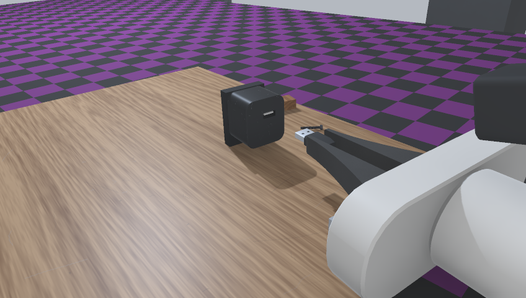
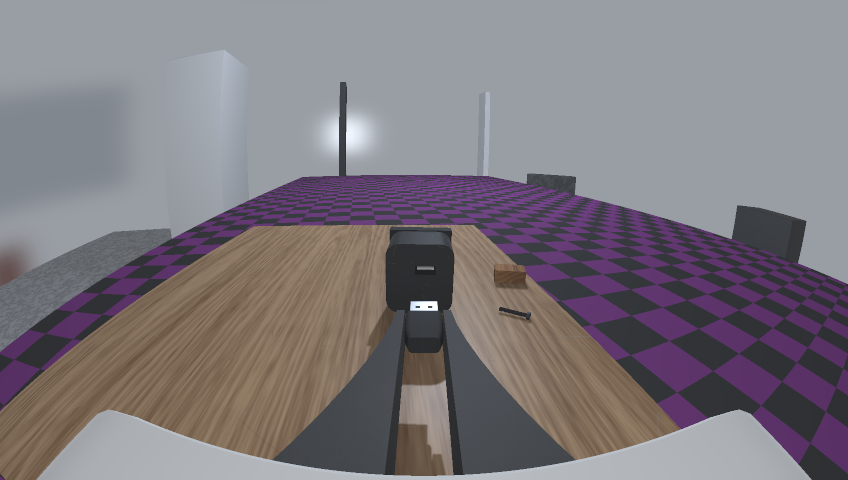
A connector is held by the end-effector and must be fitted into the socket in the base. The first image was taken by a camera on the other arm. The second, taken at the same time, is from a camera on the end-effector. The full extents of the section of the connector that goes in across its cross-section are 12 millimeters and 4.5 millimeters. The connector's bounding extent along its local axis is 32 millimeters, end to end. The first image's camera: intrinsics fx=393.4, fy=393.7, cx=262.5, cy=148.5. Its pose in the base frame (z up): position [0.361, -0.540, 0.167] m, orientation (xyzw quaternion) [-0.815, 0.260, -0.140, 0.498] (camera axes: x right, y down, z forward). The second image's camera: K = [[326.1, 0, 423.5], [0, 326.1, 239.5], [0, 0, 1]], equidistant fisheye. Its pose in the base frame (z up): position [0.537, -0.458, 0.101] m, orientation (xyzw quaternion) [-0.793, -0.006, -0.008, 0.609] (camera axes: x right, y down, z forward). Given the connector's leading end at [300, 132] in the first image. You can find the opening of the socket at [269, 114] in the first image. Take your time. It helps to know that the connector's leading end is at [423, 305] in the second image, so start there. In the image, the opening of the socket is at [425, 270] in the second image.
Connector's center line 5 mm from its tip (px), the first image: [305, 135]
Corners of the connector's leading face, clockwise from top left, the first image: [294, 132], [306, 128], [306, 133], [294, 137]
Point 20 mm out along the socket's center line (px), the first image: [283, 121]
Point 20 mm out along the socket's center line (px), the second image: [425, 283]
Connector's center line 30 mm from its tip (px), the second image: [424, 342]
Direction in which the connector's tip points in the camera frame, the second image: [0.00, -0.26, 0.97]
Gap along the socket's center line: 43.5 mm
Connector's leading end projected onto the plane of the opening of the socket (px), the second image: [423, 271]
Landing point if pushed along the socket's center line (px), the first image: [268, 115]
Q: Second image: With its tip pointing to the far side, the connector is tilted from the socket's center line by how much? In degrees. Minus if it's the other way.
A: 0
